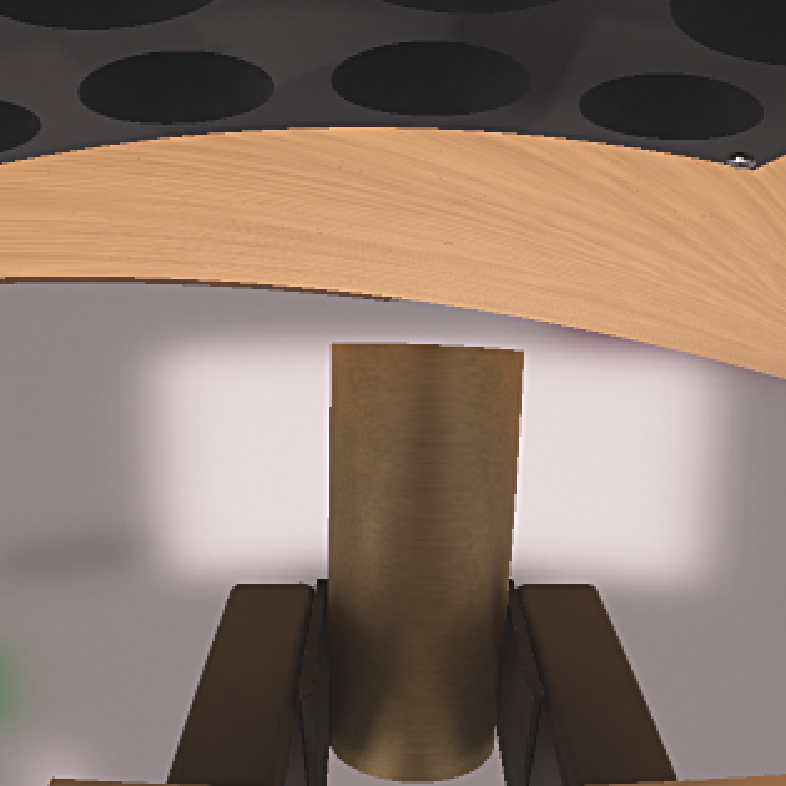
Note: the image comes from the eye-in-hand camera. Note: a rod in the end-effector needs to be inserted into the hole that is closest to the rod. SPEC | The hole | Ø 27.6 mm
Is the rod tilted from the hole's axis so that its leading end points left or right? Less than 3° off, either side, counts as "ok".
ok
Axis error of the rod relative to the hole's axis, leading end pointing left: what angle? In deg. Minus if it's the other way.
-2
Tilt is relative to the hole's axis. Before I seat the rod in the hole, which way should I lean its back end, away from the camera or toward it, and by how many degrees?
Toward the camera, by 3 degrees.
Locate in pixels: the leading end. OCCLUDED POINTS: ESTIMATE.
(427, 346)
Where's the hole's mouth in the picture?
(431, 82)
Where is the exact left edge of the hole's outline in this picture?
(331, 85)
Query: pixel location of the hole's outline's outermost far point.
(431, 116)
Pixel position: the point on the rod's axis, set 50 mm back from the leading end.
(414, 685)
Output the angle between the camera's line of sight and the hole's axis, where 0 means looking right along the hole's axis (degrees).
66°
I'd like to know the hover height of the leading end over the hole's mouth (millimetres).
38.9 mm
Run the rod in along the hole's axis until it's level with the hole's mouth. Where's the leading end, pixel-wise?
(427, 83)
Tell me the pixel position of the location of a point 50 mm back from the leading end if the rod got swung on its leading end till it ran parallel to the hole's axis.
(424, 692)
